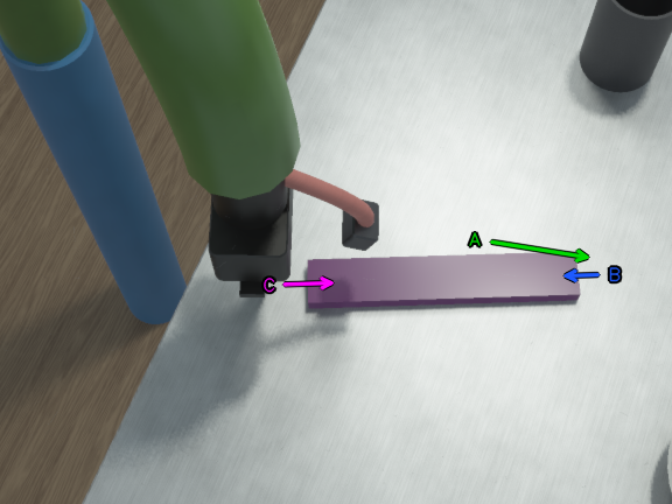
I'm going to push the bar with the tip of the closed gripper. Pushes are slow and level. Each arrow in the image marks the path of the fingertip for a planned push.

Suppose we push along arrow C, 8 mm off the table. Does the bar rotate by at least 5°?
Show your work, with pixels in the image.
The push goes from (284, 284) to (331, 283).
In the image, it goes mostly right.
The center of mass is at (442, 279).
The push's line passes through the center of mass.
Pushing right, through the center of mass, slides it with almost no turn.
Answer: No
